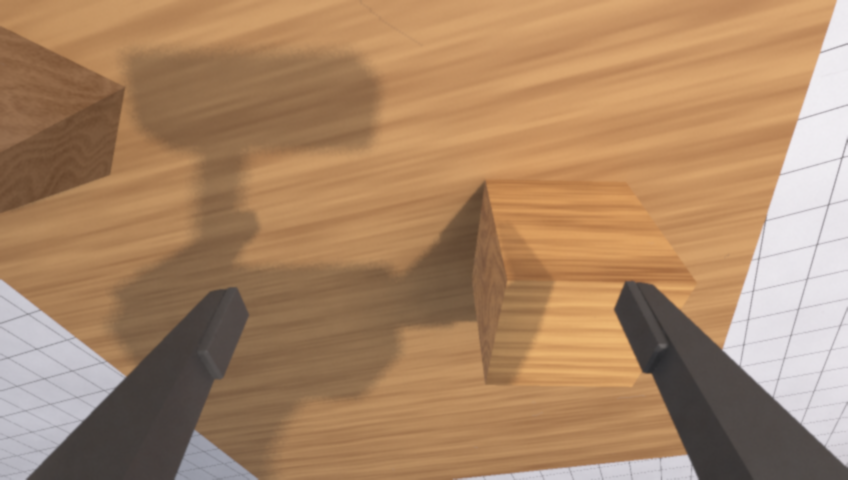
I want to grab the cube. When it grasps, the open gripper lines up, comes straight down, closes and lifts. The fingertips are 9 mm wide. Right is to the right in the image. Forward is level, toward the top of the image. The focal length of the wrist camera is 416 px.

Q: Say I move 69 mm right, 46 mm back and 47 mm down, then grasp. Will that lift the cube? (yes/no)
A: no

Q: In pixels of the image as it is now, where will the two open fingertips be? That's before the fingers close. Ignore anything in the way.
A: [508, 288] and [722, 284]

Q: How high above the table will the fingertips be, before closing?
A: 33 mm
